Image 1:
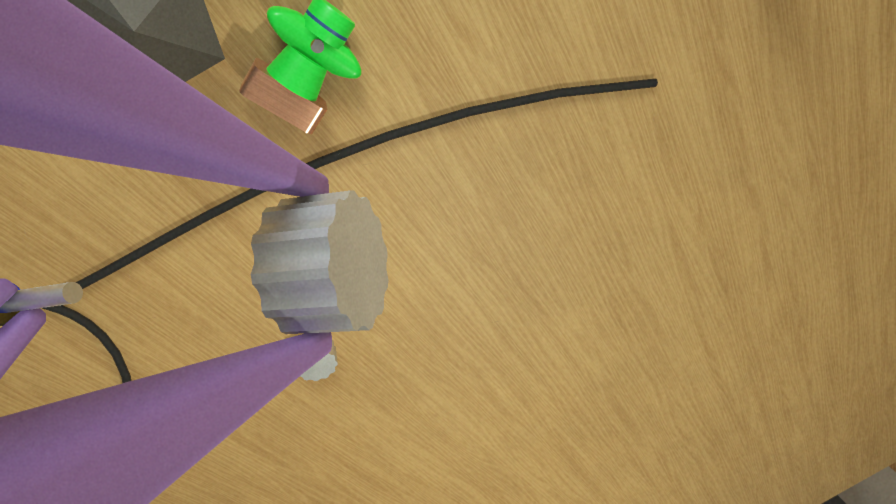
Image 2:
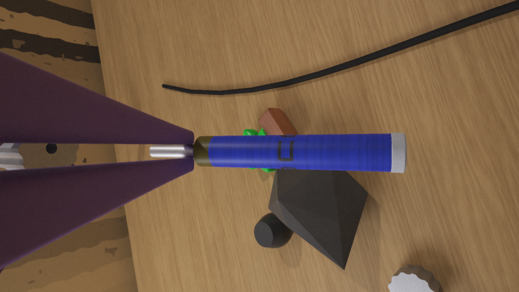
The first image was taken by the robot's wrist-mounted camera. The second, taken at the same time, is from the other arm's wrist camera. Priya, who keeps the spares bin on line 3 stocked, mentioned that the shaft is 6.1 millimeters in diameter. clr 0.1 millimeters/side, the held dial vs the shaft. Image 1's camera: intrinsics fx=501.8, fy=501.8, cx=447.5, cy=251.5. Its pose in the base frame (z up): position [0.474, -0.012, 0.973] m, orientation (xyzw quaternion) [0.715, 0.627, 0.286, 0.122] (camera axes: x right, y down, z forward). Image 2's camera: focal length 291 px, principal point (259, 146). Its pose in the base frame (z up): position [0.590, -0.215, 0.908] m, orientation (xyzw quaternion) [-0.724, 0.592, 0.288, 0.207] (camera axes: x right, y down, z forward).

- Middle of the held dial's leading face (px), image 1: (293, 266)
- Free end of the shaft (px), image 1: (72, 292)
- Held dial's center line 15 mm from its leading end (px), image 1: (347, 261)
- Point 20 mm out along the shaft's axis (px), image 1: (131, 284)
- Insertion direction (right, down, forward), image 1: [-0.97, 0.14, 0.22]
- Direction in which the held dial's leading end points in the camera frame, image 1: [-0.96, 0.08, 0.26]
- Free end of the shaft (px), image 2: (154, 150)
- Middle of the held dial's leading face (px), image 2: (51, 148)
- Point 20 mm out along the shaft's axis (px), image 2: (121, 150)
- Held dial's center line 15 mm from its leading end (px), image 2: (32, 147)
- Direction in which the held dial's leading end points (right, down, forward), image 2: [0.95, 0.01, -0.30]
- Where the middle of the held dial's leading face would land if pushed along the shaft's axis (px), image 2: (152, 148)
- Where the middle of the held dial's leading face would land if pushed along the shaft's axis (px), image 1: (73, 298)

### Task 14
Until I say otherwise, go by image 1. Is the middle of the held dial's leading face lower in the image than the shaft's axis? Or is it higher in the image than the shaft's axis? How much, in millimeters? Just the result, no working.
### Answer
Lower, 1.6 mm

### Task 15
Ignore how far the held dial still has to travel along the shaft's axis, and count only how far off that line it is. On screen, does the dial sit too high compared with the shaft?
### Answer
No

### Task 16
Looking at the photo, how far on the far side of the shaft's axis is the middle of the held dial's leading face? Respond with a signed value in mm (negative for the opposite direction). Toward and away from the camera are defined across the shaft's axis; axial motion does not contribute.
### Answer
-0.2

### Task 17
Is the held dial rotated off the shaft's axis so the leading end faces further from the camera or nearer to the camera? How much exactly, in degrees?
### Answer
Further, 2°

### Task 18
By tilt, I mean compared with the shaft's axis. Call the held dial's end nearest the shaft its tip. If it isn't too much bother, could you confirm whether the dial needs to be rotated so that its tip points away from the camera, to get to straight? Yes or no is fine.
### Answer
No

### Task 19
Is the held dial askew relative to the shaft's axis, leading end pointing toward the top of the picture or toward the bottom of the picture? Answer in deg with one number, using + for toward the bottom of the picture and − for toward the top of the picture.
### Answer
-3

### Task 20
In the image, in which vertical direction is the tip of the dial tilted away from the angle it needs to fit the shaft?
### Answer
Up

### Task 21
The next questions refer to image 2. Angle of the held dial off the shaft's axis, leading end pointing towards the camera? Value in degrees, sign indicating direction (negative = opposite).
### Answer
-4
